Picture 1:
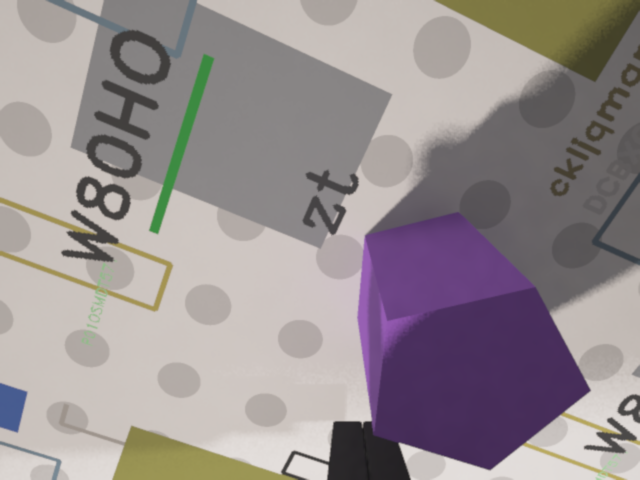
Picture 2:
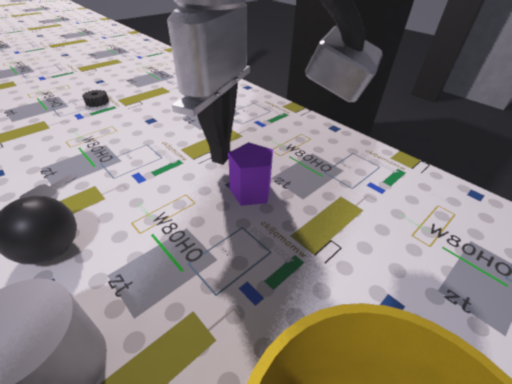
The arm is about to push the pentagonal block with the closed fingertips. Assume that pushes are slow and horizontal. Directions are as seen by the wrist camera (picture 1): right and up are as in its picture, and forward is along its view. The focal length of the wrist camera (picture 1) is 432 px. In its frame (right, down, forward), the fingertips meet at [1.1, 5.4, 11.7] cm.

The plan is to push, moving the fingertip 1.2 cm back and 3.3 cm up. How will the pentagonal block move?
It slides, and turns clockwise by about 20° (seen from above).
